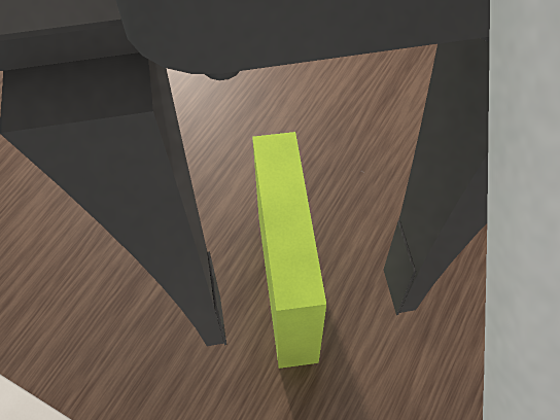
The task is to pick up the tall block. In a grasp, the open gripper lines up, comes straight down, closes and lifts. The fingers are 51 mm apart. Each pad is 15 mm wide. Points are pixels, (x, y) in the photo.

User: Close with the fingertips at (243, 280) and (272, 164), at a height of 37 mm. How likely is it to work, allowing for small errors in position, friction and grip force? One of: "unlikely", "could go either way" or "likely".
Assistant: unlikely
